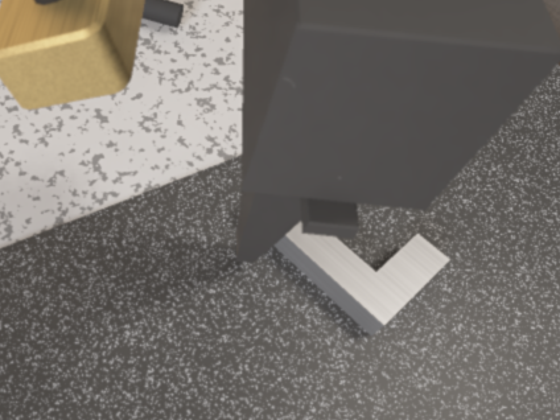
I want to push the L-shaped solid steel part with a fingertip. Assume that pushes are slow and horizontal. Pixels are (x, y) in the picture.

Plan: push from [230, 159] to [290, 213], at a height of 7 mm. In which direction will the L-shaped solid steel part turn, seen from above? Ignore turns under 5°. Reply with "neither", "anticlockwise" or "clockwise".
neither
